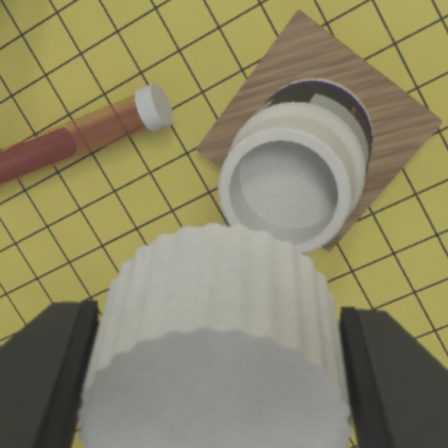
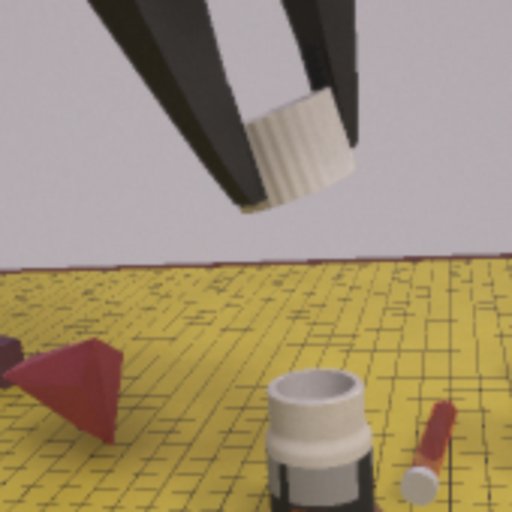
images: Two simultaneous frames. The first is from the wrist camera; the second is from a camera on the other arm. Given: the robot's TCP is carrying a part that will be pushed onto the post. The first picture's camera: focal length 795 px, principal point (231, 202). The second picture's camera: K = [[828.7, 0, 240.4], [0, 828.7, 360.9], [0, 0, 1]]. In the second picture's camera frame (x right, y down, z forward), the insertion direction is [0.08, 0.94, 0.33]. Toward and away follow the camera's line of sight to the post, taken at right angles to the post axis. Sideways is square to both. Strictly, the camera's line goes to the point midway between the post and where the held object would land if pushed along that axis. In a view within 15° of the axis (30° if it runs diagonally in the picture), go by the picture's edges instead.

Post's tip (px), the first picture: (282, 194)
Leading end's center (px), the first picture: (220, 320)
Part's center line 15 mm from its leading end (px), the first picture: (216, 389)
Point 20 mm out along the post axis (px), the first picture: (267, 223)
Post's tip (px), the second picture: (315, 384)
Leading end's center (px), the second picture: (298, 189)
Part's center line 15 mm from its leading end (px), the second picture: (279, 140)
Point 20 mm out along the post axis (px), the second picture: (311, 323)
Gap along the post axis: 60 mm
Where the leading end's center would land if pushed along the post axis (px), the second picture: (309, 383)
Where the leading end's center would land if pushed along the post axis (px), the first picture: (282, 203)
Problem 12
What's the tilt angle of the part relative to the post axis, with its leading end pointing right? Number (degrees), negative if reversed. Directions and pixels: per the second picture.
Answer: 17
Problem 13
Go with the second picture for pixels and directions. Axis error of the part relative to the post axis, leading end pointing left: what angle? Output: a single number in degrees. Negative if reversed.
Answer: -17
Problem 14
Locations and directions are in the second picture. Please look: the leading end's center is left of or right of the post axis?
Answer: Left
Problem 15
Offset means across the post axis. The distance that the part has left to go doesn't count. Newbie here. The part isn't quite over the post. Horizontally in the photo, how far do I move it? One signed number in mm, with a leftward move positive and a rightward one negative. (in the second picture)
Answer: -2 mm
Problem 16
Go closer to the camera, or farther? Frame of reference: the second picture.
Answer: Closer.
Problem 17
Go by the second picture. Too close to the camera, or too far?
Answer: Too far.
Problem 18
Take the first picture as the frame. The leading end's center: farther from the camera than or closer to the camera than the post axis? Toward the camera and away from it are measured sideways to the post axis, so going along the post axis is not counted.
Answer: Farther
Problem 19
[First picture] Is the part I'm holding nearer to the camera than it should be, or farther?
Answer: It's farther than it should be.
